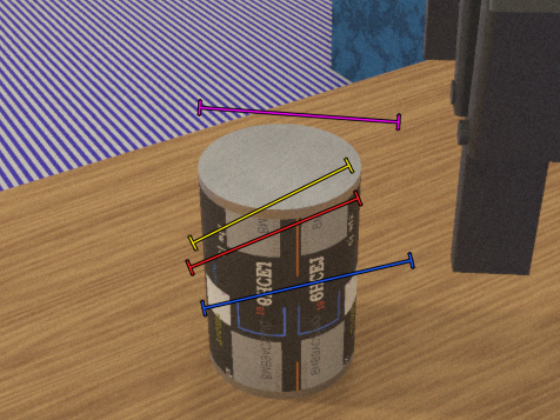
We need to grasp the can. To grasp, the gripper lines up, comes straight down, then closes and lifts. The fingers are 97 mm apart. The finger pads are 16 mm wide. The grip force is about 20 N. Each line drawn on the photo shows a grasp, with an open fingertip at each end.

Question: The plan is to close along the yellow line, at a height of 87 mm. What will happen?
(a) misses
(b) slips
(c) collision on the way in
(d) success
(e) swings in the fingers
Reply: d
